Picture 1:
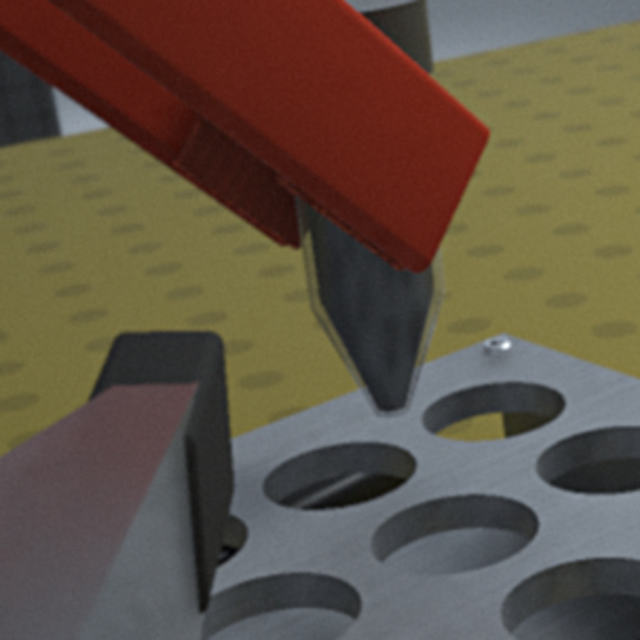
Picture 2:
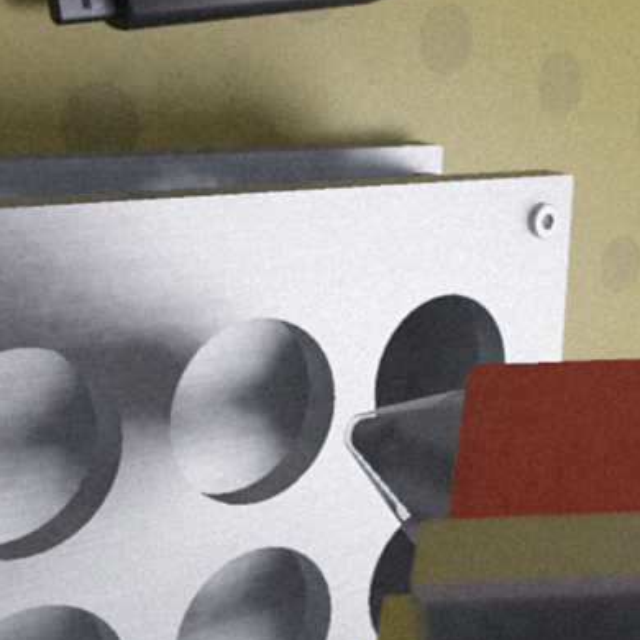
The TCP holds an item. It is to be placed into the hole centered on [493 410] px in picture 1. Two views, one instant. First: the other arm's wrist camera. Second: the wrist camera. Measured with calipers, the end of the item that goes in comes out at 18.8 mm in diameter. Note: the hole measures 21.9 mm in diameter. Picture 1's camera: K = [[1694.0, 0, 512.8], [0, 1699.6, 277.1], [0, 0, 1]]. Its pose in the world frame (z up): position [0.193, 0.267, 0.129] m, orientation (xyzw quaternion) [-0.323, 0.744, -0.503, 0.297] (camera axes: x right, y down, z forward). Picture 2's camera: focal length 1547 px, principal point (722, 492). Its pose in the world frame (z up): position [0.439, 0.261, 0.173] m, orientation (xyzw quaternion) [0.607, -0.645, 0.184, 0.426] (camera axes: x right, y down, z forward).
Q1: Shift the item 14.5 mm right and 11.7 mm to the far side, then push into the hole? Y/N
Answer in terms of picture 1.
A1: Yes. It's already straight, so go ahead.
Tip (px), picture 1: (392, 411)
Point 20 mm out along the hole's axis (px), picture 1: (476, 284)
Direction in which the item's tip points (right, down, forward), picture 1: [0.10, 0.95, 0.30]
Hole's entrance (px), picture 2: (442, 378)
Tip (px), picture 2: (359, 432)
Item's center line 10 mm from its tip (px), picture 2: (418, 455)
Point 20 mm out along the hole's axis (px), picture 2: (555, 418)
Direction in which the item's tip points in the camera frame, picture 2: [-0.79, -0.27, 0.55]
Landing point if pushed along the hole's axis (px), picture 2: (320, 417)
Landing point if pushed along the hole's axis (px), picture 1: (399, 456)
